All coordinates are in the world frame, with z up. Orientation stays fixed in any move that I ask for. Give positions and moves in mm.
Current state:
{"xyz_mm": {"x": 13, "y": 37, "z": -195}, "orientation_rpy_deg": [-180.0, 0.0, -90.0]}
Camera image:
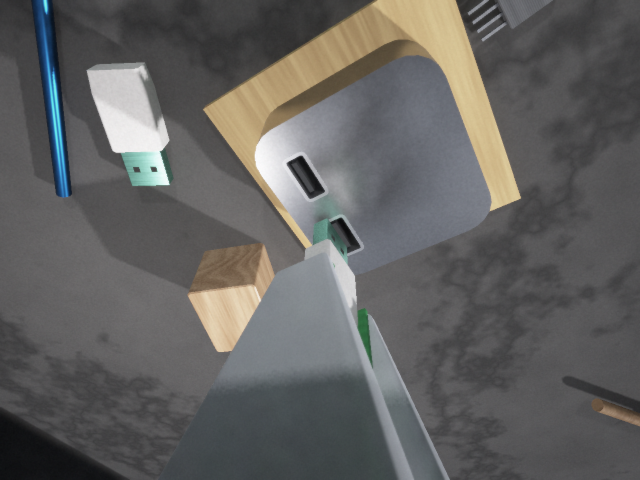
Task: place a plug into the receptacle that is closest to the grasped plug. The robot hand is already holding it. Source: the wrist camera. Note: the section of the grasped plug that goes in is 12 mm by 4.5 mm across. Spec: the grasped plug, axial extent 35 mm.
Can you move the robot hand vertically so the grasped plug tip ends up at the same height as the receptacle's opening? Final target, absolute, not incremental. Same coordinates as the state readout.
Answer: {"x": 13, "y": 37, "z": -196}
